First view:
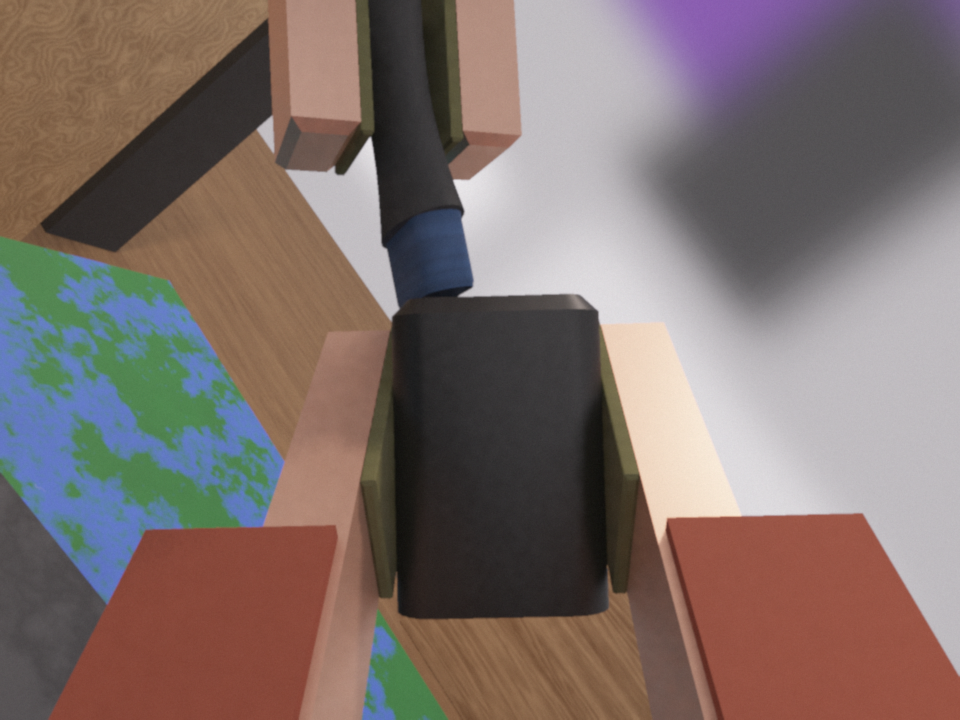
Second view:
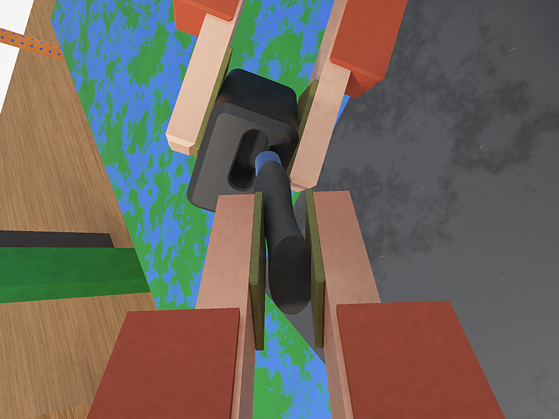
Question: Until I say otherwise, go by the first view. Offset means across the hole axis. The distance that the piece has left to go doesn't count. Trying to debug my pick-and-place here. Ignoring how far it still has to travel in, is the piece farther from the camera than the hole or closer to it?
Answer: Farther
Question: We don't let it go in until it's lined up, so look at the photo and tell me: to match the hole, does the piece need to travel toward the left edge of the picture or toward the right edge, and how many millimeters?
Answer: Toward the right edge, 7.2 mm
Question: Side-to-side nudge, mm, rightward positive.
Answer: 7.2 mm
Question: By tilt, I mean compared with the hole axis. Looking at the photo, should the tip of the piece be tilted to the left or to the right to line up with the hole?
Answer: To the left.
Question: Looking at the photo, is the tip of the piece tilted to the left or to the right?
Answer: To the right.
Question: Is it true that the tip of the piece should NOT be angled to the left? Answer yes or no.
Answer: no
